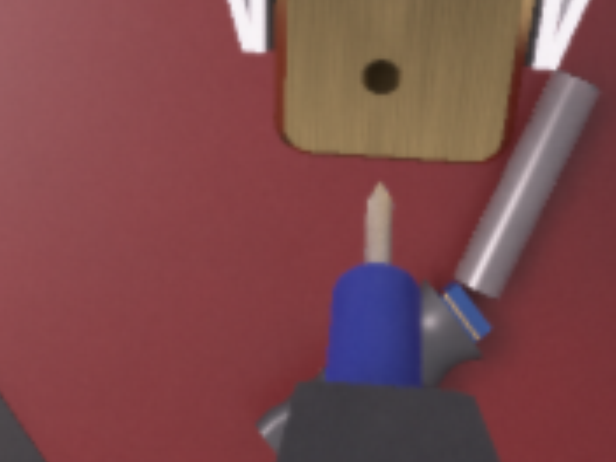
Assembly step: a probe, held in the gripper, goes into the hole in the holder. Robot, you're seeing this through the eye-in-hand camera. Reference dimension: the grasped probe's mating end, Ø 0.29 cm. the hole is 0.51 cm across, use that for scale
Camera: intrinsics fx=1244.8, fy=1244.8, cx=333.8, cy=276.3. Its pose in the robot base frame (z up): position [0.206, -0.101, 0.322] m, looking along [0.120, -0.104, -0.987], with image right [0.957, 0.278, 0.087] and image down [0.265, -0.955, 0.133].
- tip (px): [380, 184]
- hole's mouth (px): [381, 77]
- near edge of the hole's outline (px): [382, 59]
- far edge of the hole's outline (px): [380, 94]
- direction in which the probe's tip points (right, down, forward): [0.05, -0.60, 0.80]
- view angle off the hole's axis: 29°
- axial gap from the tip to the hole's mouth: 20.2 mm
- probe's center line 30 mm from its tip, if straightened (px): [374, 354]
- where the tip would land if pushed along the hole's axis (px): [383, 97]
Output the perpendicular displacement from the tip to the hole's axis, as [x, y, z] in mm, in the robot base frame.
[-1.2, 2.3, 1.4]
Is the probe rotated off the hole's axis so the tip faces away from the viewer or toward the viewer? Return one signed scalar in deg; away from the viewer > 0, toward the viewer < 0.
1
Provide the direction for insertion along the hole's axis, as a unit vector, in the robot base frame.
[-0.02, 0.52, -0.86]
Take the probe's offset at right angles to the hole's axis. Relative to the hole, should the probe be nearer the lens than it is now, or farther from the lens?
Nearer
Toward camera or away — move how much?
2.9 mm toward the camera.
